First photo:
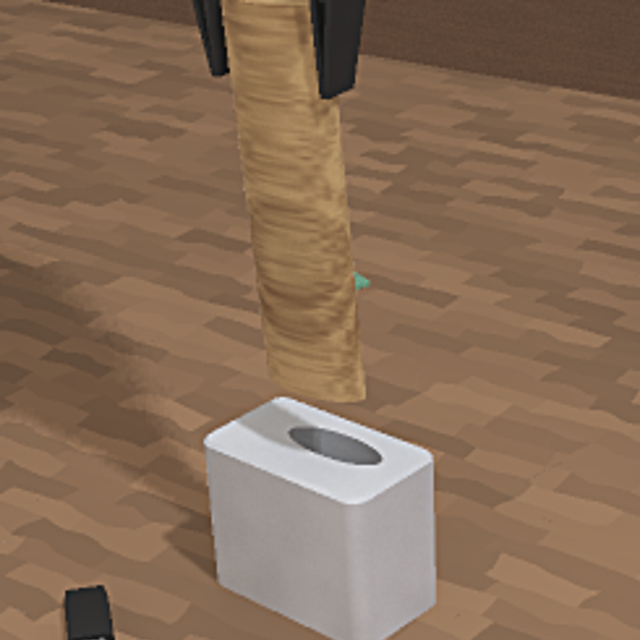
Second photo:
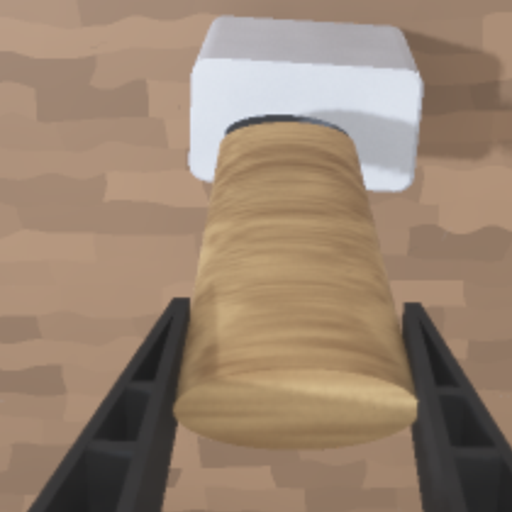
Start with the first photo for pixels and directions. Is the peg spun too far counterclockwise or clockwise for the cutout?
Counterclockwise

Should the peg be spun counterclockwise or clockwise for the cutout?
Clockwise

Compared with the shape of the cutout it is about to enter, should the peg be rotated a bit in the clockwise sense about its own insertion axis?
Yes

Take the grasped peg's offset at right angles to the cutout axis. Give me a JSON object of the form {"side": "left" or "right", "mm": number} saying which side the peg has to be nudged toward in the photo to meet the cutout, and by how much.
{"side": "right", "mm": 4.1}

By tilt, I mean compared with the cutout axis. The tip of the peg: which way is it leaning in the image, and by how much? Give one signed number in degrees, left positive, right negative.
-2°

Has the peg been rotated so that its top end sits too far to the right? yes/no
no

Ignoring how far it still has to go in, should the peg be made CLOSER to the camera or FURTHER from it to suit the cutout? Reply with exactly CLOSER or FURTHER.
FURTHER
